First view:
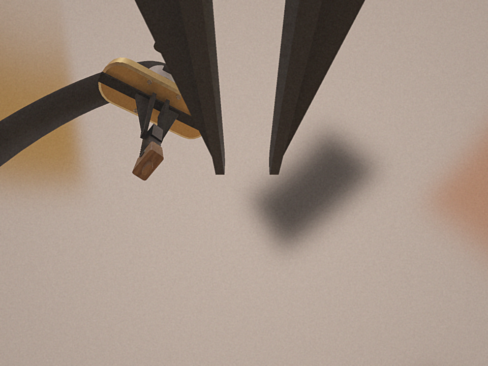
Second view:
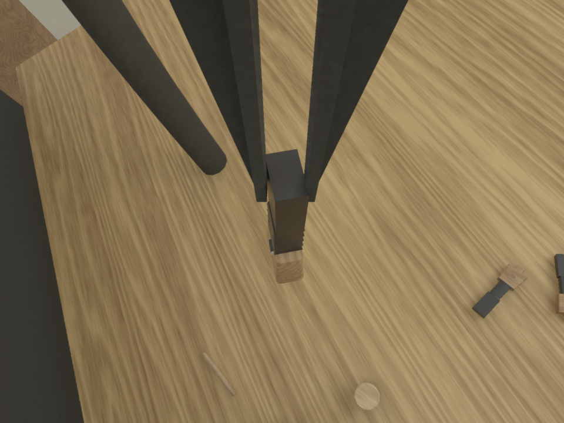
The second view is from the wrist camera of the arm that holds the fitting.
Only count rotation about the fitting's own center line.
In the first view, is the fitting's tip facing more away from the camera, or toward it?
toward

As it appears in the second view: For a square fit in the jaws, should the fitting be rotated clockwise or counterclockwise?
clockwise

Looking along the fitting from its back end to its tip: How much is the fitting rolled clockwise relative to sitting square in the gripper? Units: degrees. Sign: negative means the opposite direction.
-11

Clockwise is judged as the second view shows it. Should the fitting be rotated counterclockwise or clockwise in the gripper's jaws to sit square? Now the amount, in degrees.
clockwise, 11°
